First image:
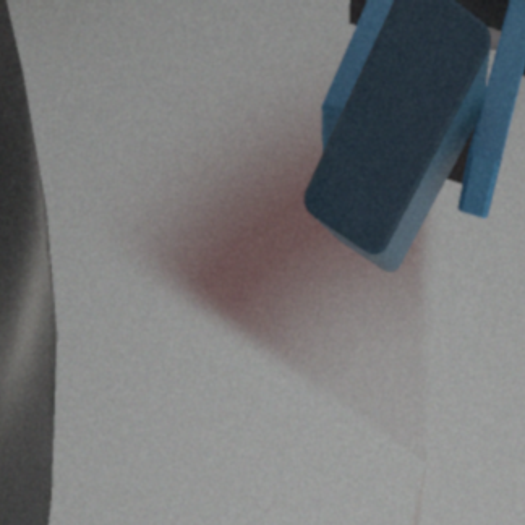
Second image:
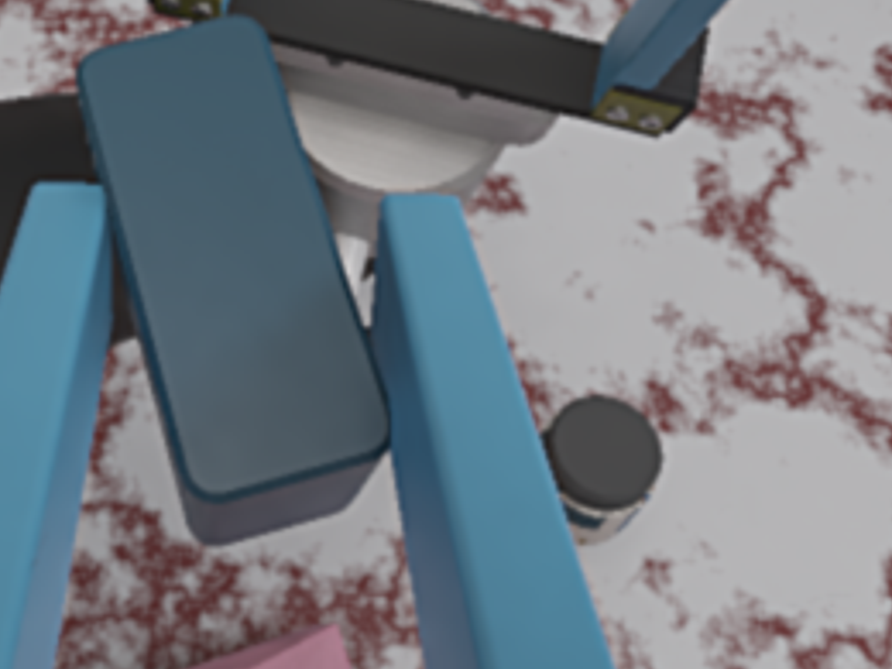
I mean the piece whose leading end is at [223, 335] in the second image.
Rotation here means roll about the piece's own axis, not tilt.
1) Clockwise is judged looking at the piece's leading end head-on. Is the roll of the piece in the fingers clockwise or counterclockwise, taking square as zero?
Clockwise
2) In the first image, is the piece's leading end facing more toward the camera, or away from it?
Toward
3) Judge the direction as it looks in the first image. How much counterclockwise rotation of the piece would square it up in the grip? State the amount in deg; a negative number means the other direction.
17
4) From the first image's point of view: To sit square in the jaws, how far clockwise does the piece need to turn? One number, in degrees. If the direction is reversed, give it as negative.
-17
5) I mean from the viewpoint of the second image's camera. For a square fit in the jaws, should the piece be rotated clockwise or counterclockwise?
Clockwise
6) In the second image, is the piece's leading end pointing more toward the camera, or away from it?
Away
